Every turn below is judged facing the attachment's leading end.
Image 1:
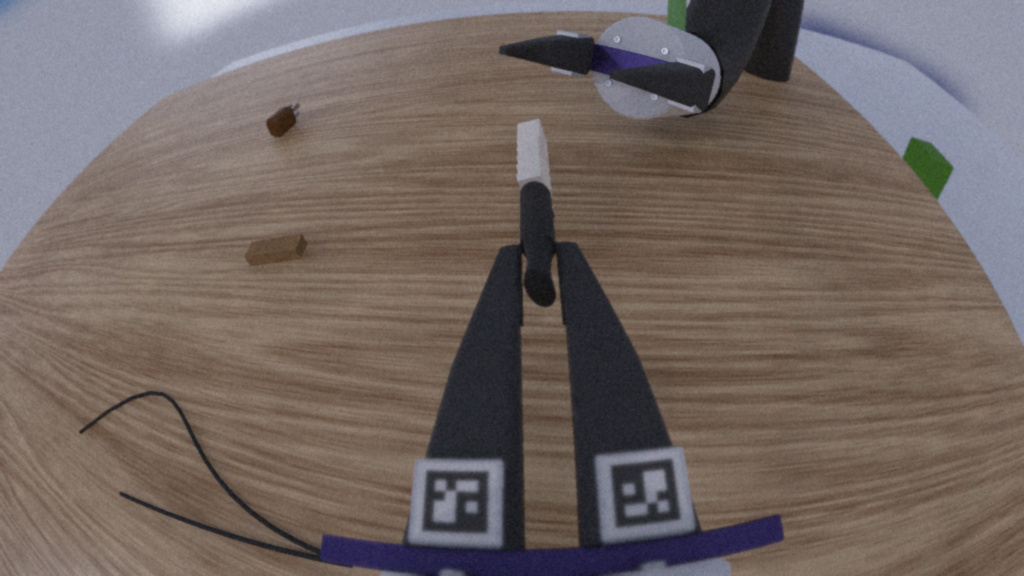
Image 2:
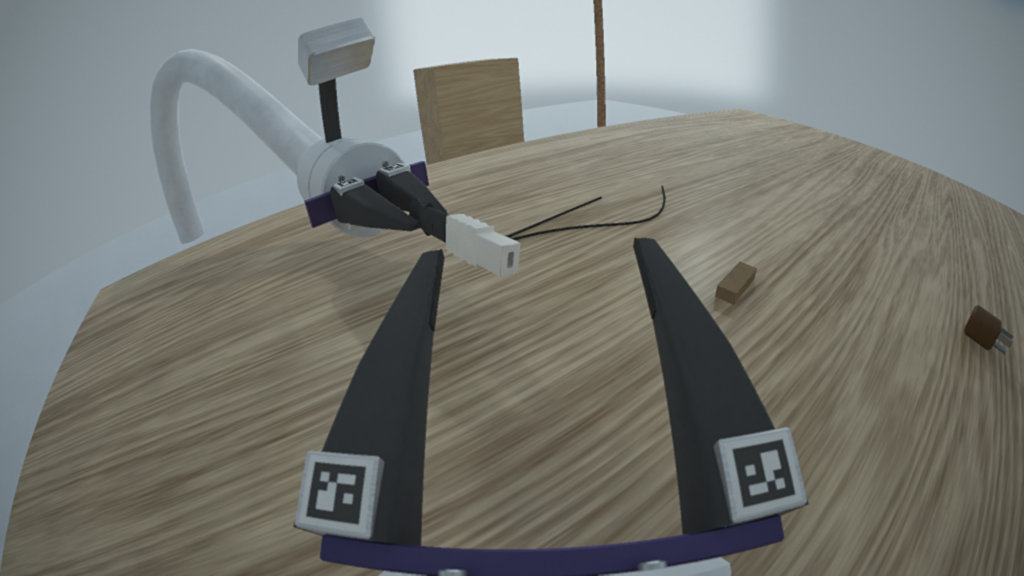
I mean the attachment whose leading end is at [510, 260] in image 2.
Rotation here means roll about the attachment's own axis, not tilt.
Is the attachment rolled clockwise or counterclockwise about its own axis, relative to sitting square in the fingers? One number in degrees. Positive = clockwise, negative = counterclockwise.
11.9

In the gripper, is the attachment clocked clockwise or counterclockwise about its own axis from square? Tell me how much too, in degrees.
Clockwise, 11.9°
